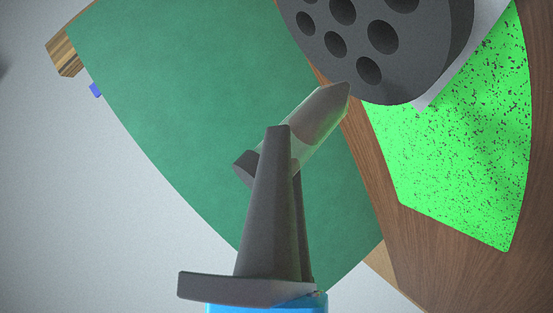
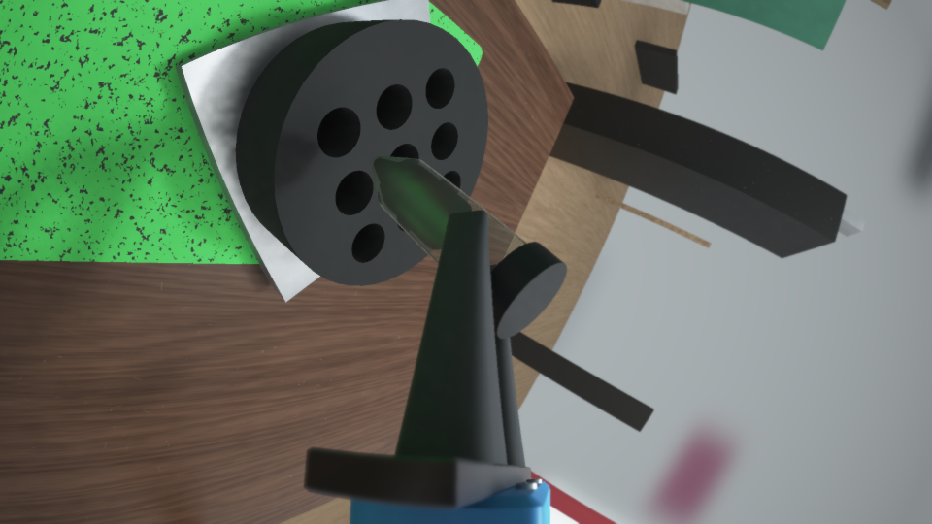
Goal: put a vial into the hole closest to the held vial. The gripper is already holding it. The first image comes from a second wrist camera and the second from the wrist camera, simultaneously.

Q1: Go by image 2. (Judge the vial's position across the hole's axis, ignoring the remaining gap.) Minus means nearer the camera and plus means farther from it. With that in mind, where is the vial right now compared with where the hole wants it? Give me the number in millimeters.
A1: +4.2 mm
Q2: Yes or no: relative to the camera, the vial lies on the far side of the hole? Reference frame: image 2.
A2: Yes
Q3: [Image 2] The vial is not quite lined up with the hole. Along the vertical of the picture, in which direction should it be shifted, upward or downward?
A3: Upward
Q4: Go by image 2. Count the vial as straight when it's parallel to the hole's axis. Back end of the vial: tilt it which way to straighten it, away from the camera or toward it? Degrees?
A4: Away from the camera, 4°
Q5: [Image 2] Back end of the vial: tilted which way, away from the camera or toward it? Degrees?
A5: Toward the camera, 4°
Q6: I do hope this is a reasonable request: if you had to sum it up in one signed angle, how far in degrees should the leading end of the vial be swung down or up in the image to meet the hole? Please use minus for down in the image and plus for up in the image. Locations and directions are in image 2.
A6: -12°
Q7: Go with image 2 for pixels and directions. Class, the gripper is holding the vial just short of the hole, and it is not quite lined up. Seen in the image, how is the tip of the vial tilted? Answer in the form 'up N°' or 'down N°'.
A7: up 12°
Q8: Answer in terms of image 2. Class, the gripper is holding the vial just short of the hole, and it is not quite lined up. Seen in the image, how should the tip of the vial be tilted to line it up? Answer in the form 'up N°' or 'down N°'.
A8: down 12°
